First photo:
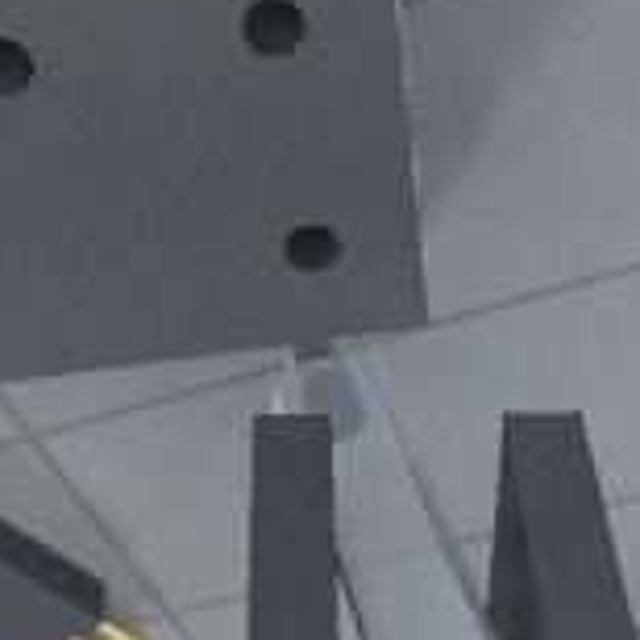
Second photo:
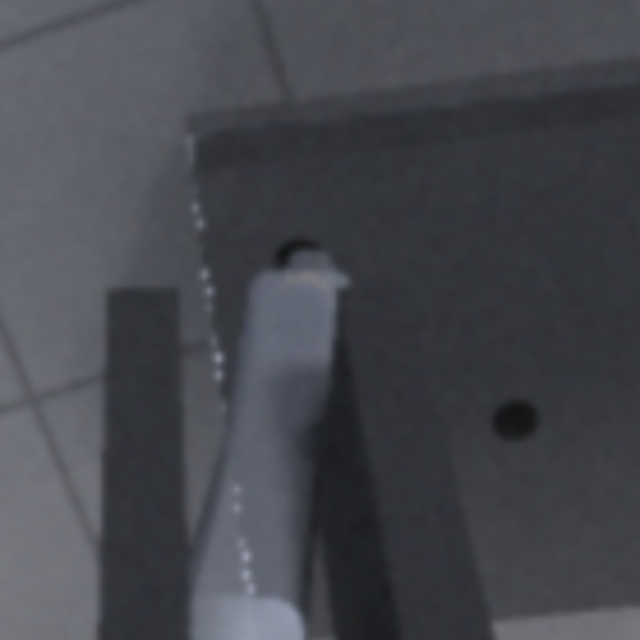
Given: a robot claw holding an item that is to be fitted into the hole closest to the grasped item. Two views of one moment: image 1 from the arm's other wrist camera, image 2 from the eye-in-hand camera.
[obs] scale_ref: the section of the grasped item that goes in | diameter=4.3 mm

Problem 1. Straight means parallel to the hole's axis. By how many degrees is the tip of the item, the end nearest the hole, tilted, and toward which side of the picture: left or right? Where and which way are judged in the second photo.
11.2° to the right
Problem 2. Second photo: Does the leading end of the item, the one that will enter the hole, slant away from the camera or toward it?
toward
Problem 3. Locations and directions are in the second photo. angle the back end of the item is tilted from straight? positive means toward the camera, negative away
-7.3°
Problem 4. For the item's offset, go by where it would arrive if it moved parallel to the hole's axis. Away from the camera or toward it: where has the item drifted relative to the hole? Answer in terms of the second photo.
Toward it
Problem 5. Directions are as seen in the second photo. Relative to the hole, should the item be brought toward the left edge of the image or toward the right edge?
It should be brought toward the left edge.
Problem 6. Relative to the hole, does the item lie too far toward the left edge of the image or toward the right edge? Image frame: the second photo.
It lies too far toward the right edge.
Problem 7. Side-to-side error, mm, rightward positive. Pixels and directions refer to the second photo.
1.0 mm
